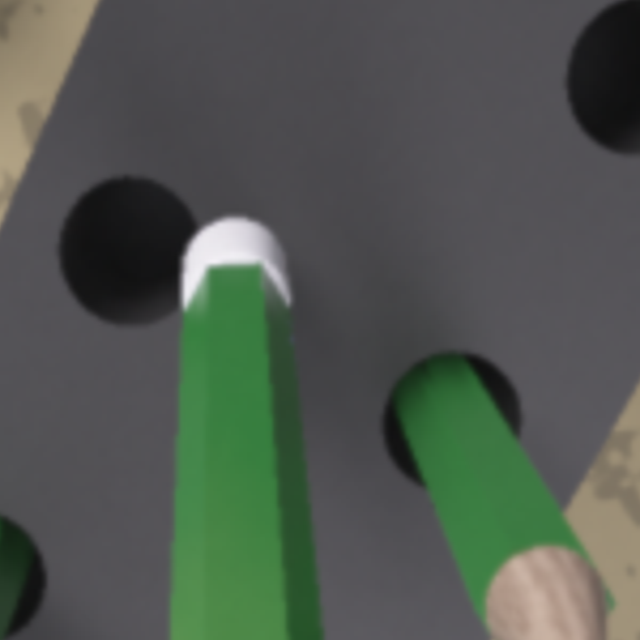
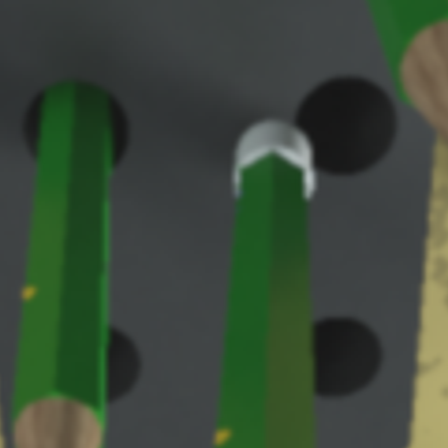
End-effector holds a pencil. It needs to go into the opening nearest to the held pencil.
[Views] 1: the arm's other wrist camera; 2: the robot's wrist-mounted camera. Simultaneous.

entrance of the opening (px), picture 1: [130, 252]
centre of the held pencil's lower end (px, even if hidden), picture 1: [235, 268]
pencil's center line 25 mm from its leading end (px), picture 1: [237, 350]
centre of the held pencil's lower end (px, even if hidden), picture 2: [273, 155]
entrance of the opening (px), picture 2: [345, 126]
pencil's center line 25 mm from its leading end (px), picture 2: [271, 219]
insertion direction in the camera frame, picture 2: [-0.07, -0.64, 0.76]
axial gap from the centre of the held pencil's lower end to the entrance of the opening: 1.1 mm
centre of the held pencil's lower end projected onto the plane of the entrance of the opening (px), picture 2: [273, 152]
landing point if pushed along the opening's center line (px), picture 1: [235, 267]
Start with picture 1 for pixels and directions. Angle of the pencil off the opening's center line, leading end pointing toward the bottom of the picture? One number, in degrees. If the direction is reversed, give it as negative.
-9
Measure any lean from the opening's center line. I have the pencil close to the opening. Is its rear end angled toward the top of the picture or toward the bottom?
Bottom
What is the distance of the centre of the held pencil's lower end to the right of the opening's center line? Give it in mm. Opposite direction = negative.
+9.9
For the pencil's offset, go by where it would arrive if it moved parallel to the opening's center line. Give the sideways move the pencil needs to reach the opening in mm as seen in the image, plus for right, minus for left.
-9.9 mm
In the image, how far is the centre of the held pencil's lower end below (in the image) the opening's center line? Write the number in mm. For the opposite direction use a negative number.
+1.3
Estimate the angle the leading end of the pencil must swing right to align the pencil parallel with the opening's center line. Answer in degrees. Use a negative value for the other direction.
+1
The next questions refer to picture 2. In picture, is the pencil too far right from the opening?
No
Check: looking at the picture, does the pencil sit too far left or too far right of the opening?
Too far left
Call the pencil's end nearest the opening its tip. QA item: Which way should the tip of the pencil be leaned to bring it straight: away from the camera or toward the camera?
The tip should be leaned 9° toward the camera.
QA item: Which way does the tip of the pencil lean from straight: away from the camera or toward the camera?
The tip leans 9° away from the camera.
